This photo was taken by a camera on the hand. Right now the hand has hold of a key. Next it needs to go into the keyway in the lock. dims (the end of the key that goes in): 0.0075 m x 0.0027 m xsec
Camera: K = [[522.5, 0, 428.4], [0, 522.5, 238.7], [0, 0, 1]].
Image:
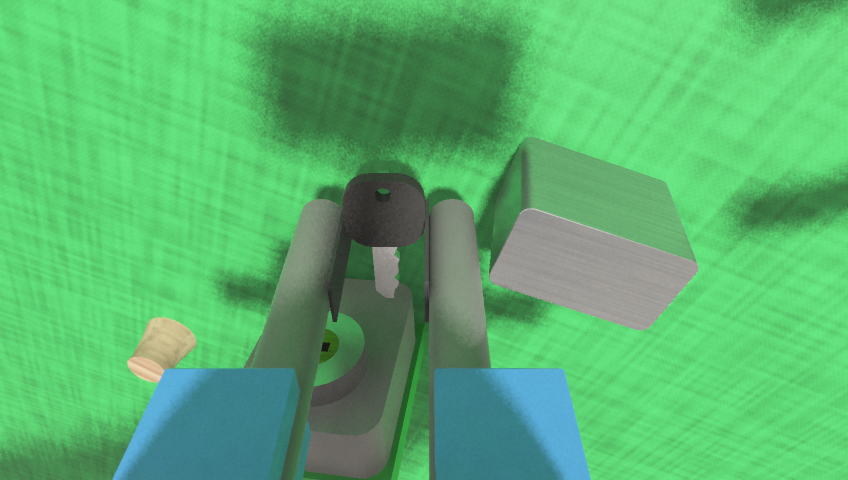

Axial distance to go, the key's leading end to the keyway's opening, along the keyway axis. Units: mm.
11.3 mm

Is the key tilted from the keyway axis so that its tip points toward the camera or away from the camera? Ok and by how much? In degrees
2 degrees away

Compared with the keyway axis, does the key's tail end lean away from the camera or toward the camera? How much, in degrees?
2 degrees toward

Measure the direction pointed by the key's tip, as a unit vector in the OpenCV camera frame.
[0.00, 0.78, 0.63]

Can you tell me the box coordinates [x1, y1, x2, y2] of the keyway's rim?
[300, 340, 330, 351]

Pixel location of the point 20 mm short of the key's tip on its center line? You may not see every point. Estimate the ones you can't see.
(386, 239)

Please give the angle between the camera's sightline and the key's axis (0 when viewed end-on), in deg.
45

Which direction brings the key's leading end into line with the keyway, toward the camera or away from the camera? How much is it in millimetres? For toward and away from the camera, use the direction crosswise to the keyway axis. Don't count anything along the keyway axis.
3.2 mm toward

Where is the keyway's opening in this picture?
(315, 346)

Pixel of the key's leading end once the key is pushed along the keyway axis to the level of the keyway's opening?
(393, 321)

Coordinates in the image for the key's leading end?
(390, 294)

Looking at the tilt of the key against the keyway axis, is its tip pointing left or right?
Left

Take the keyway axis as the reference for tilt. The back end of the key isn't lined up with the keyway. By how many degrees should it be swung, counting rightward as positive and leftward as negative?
-2°

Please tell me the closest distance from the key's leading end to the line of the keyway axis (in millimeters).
23.4
